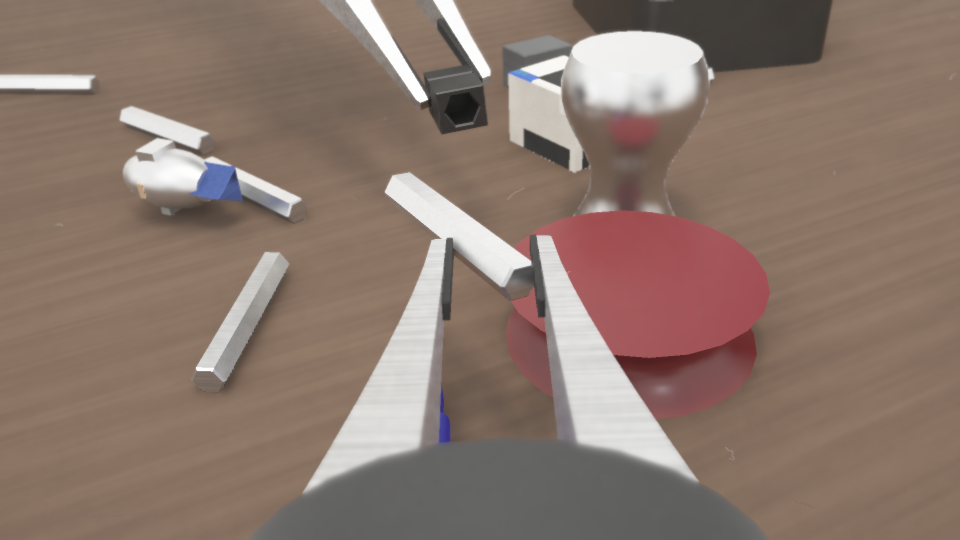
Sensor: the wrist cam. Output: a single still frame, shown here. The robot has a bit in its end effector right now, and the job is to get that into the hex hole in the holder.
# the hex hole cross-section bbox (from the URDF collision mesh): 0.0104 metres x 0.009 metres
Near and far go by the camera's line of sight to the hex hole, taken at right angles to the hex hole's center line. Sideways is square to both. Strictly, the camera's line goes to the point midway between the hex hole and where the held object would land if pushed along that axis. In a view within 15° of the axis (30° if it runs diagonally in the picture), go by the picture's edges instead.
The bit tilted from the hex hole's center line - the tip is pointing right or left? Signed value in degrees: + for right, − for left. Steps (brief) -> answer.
Tip at (400,188)
50 mm back along its center line: (500,265)
If it were straight, that would be at (432,280)
The difference has a component of 66.4 px right
At about 4.61 px/mm, that's 66.4 / 4.61 = 14.4 mm
Its back end leans asin(14.4 / 50) = 17° that way, so its tip points left
So: -17
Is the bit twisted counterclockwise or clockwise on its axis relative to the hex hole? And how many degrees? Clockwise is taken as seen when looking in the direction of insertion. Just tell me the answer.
9° clockwise
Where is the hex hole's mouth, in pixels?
(462,109)
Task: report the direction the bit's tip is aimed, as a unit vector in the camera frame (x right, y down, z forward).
[-0.51, -0.42, 0.75]
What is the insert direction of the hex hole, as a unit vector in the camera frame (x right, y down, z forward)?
[-0.22, -0.48, 0.85]
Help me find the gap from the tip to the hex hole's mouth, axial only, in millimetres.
30.5
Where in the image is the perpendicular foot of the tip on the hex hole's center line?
(485,146)
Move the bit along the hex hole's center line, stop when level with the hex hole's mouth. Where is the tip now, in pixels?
(386,147)
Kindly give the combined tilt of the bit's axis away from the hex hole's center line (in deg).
18
